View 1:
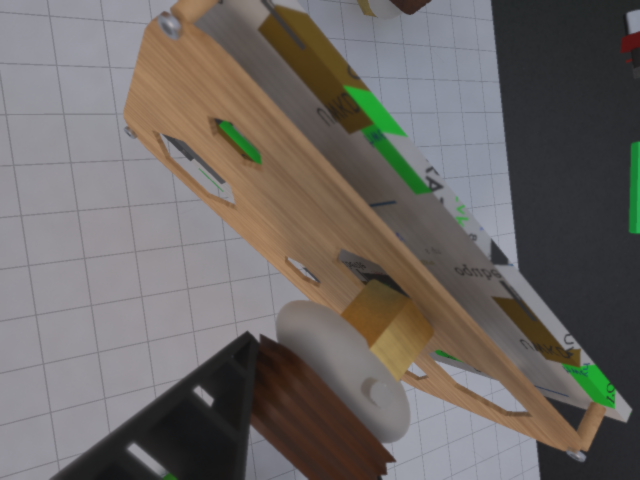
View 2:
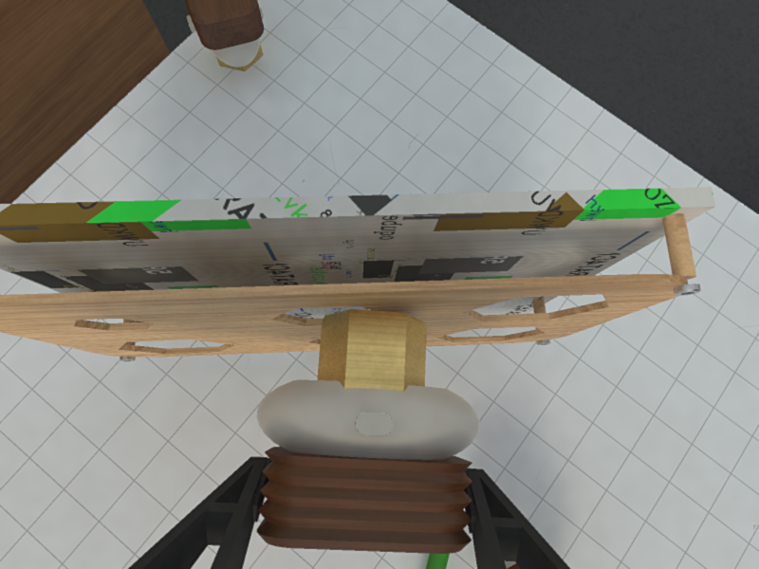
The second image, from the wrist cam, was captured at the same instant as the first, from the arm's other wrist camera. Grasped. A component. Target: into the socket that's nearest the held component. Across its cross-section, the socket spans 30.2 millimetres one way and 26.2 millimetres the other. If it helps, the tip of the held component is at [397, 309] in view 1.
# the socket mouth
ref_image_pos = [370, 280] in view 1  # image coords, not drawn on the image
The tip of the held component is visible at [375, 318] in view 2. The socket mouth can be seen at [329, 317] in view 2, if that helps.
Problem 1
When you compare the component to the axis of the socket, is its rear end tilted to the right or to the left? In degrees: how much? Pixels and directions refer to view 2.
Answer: 6 degrees left

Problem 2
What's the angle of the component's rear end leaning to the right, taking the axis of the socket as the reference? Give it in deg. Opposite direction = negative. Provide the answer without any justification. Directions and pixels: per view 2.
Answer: -6

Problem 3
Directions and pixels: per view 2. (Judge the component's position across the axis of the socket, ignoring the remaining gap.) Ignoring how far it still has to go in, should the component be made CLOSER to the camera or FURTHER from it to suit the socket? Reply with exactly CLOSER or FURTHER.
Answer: FURTHER
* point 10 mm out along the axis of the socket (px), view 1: [352, 304]
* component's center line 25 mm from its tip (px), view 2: [369, 413]

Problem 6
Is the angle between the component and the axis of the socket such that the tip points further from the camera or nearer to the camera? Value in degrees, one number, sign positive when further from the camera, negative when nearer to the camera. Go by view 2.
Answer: 0
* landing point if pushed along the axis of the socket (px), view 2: [374, 313]
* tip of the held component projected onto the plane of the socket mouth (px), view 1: [400, 305]
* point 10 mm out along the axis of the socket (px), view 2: [330, 353]
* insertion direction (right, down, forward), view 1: [0.59, -0.74, 0.31]

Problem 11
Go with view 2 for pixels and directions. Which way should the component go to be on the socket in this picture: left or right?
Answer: left

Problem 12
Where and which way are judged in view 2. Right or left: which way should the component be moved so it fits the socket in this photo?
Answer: left
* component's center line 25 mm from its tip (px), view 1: [348, 369]
